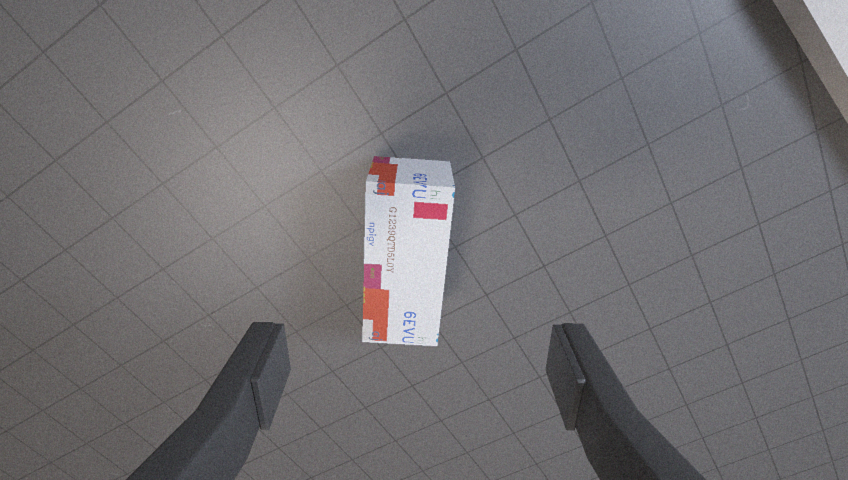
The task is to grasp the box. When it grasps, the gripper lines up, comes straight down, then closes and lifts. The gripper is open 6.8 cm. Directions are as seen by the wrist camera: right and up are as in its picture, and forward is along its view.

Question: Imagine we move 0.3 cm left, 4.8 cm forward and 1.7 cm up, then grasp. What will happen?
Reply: The fingers miss it, and close on air.
